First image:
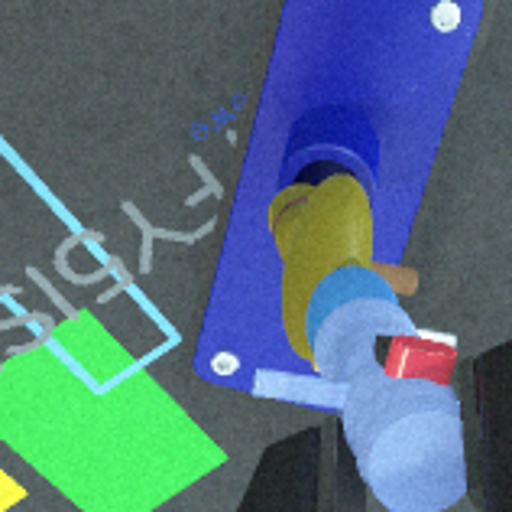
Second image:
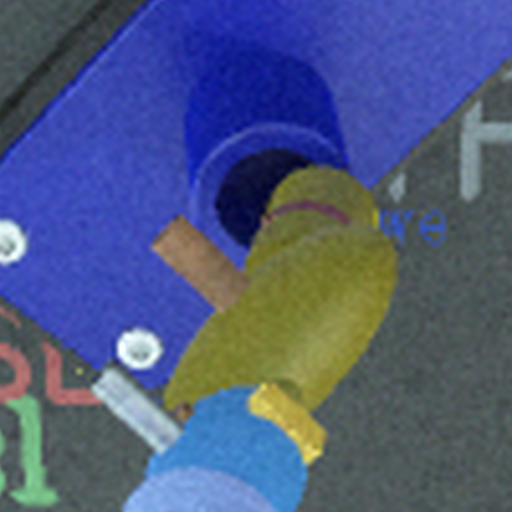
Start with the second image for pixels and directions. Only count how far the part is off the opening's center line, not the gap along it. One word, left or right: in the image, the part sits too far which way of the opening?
right
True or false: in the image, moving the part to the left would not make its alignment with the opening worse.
True
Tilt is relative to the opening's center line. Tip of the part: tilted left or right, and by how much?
Right by 15°
